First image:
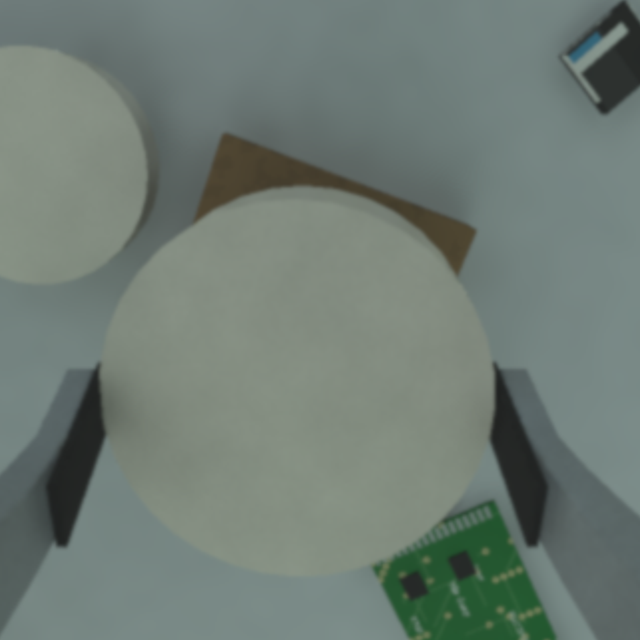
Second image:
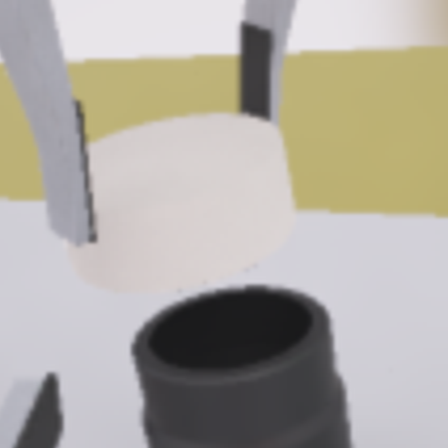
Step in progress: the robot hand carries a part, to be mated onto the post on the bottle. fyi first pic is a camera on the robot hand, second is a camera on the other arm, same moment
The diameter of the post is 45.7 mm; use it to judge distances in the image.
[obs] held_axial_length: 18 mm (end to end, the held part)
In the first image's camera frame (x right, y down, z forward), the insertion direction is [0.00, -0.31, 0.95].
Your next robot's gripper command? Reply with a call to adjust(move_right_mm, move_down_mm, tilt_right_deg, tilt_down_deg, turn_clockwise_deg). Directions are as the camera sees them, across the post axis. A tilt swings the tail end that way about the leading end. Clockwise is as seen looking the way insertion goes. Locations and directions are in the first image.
adjust(0.8, 8.7, 4, -1, 0)
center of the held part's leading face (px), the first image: (303, 361)
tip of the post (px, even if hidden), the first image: (307, 378)
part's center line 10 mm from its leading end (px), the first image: (298, 382)
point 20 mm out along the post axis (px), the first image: (308, 416)
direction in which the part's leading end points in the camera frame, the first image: [0.07, -0.32, 0.95]
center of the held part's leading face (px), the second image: (183, 236)
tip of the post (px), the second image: (230, 328)
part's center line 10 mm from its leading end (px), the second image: (172, 194)
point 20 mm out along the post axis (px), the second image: (215, 246)
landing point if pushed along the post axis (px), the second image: (200, 321)
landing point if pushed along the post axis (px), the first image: (302, 328)
